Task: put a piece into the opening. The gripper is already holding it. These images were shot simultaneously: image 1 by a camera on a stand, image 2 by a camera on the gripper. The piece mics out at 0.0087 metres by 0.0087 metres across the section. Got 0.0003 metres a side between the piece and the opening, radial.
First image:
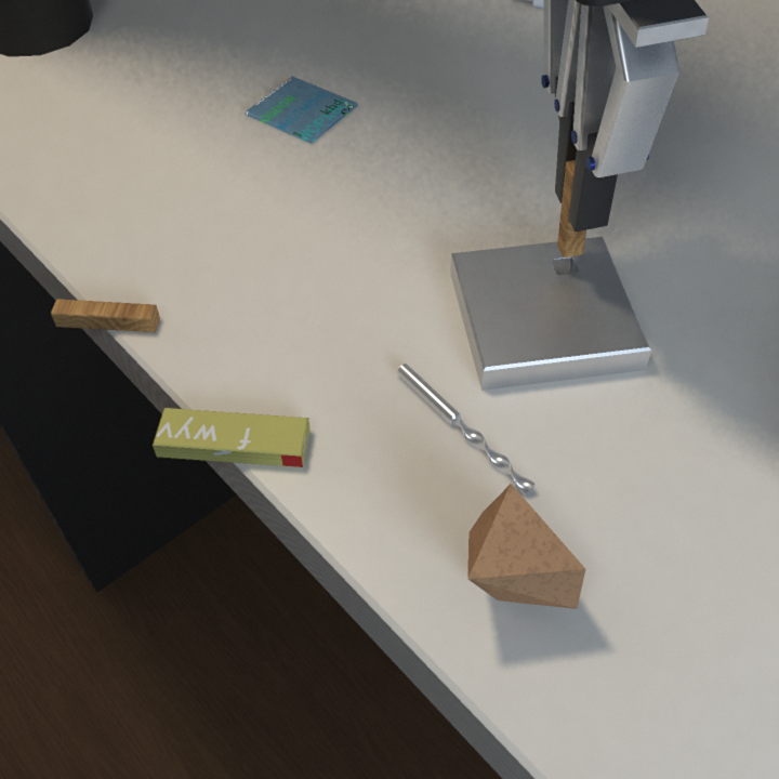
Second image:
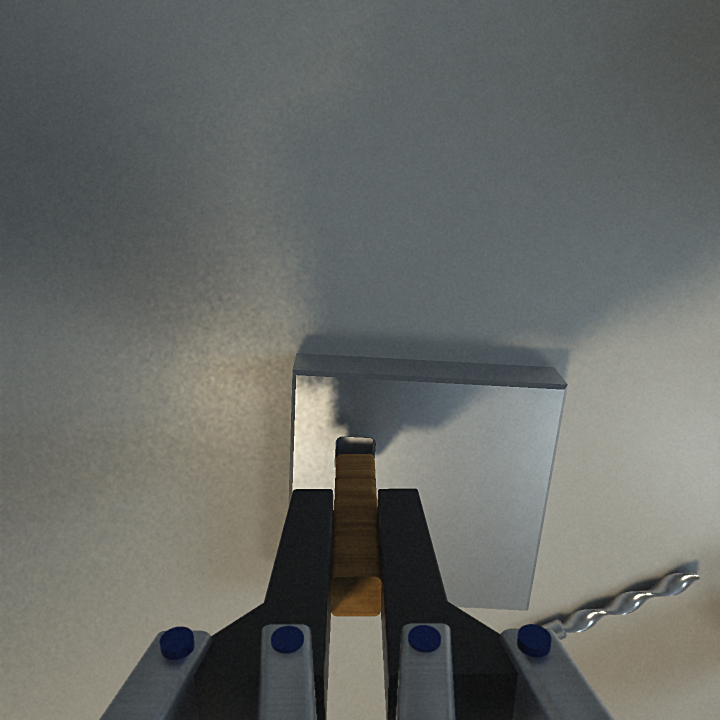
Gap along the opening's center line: 9 mm
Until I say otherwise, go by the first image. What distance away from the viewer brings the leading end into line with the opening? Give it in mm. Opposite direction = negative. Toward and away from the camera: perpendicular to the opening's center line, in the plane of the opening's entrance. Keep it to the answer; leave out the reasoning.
0
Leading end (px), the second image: (355, 470)
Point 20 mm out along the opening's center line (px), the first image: (571, 228)
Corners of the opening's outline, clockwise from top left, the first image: (551, 259), (572, 257), (579, 272), (556, 275)
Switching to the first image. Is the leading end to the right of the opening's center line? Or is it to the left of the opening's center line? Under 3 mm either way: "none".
none
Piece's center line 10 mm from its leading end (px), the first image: (572, 230)
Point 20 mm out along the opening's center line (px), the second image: (355, 499)
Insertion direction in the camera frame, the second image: [-0.01, -0.34, 0.94]
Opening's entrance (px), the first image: (564, 266)
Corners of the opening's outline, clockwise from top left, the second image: (336, 436), (375, 438), (372, 472), (334, 471)
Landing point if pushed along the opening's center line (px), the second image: (355, 451)
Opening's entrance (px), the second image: (354, 455)
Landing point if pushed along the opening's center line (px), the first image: (567, 265)
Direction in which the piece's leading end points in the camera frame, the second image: [-0.01, -0.39, 0.92]
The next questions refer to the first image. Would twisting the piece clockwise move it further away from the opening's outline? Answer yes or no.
No
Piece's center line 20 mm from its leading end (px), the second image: (355, 524)
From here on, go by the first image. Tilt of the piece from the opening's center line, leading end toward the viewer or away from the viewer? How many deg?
1.2° away
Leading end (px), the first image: (570, 248)
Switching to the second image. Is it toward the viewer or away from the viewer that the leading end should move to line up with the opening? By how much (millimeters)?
1 mm away
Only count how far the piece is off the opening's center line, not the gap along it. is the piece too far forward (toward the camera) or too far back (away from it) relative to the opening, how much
too far forward, 1 mm
